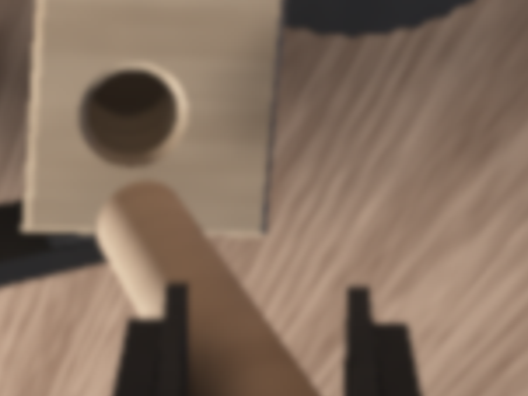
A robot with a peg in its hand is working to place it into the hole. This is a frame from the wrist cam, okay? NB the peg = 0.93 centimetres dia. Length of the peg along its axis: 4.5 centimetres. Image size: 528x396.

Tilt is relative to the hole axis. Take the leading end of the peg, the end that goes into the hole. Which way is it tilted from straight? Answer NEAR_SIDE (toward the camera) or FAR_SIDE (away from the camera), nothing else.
NEAR_SIDE

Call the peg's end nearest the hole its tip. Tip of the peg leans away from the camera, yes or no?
No

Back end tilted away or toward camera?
away

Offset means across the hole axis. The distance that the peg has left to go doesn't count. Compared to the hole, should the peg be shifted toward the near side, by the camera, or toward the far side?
Toward the near side, 8.6 mm.

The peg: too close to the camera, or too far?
Too far

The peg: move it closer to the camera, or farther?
Closer

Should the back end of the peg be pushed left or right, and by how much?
Left, 13°
